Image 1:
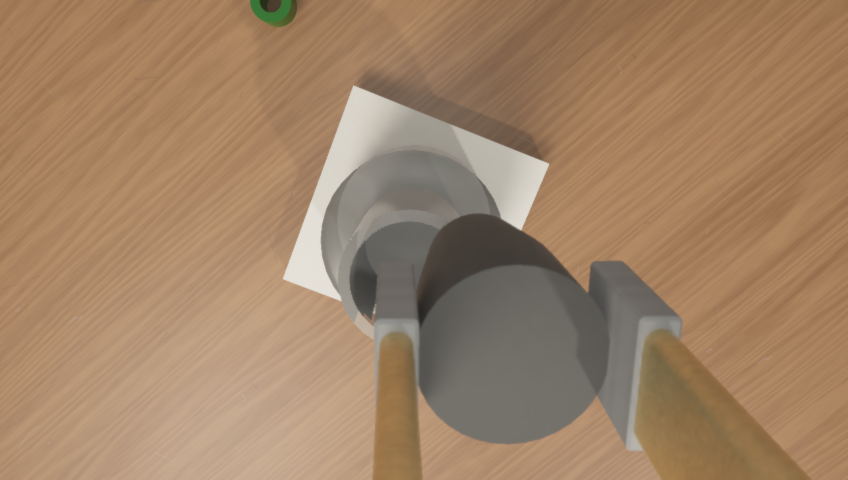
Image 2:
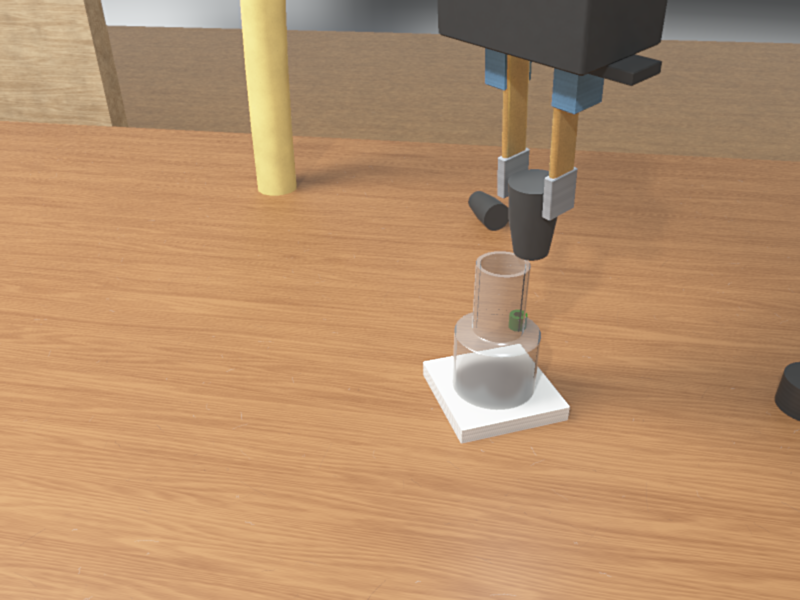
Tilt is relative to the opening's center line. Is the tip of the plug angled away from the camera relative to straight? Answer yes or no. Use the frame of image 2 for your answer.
yes

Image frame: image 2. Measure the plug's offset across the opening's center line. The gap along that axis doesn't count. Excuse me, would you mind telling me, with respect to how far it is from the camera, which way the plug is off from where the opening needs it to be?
Too near the camera

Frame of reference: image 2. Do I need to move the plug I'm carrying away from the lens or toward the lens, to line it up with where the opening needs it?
I need to move it away from the lens.

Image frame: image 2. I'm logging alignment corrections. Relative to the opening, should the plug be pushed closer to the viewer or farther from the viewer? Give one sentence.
It should be pushed farther from the viewer.

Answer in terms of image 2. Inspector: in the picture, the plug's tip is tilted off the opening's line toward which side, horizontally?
Right

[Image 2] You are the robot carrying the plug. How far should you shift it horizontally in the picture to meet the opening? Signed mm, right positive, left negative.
-15.7 mm
